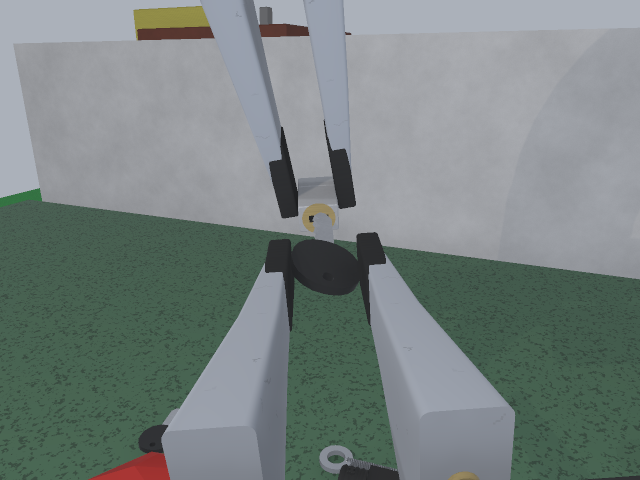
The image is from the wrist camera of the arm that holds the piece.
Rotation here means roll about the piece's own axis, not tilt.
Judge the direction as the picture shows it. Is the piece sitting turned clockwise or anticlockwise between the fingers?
Clockwise

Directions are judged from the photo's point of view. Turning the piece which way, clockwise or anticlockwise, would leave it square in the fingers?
Anticlockwise

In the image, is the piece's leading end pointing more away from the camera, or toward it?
Away

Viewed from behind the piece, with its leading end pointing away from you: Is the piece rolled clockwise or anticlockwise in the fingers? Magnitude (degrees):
Clockwise, 21°

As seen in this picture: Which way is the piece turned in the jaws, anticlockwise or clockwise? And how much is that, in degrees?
Clockwise, 21°
